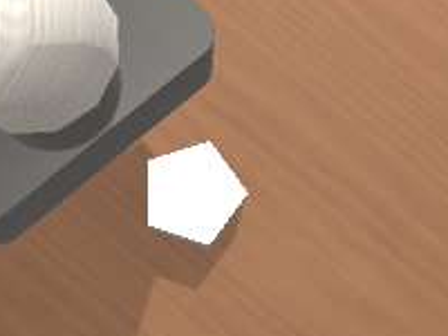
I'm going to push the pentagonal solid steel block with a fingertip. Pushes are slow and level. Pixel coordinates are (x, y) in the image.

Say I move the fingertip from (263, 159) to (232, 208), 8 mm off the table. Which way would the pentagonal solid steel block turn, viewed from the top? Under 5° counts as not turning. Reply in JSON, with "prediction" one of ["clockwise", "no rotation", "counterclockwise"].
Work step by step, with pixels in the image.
In the image, it goes mostly down.
The center of mass is at (192, 195).
The push's line passes right of the center of mass.
Pushing down, right of the center of mass, turns it clockwise.
Answer: {"prediction": "clockwise"}
